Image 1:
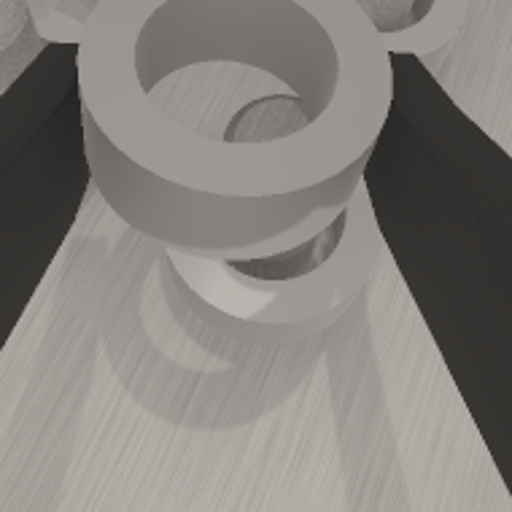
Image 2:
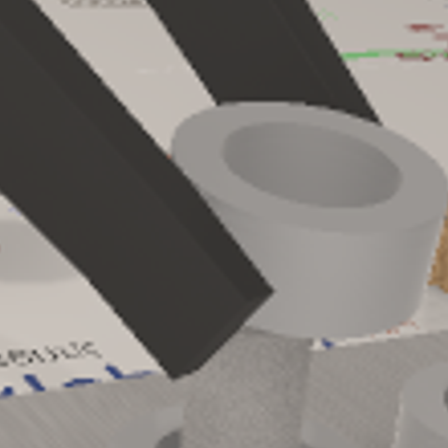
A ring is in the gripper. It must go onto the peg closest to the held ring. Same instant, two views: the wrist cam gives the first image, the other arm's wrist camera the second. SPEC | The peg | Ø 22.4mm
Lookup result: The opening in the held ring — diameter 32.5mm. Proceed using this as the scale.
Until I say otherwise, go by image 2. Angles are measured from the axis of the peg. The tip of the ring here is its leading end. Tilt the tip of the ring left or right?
Right
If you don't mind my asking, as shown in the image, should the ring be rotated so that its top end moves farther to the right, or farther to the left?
Its top end should move 4° farther to the left.
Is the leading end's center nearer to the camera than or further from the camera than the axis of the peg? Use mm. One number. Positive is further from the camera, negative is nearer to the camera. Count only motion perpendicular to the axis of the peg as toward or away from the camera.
9
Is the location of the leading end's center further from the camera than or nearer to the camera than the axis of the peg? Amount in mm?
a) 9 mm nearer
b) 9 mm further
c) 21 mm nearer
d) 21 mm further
b
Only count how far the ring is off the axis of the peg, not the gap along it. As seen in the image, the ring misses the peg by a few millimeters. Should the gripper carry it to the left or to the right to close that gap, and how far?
To the left, 6 mm
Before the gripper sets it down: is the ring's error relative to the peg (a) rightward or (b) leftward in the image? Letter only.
a
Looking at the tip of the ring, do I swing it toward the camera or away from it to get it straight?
Toward
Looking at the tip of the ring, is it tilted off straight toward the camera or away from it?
Away
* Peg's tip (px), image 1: (283, 142)
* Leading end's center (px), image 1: (225, 130)
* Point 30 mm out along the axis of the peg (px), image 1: (297, 55)
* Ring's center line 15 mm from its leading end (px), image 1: (234, 79)
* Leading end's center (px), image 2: (291, 266)
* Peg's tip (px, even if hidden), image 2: (255, 301)
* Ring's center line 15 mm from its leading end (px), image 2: (306, 192)
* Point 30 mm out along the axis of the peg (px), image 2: (272, 137)
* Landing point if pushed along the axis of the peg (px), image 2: (289, 287)
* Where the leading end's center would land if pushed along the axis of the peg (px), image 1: (225, 140)
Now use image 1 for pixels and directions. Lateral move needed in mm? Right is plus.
11 mm
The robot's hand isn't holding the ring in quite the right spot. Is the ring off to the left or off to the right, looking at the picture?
It's off to the left.
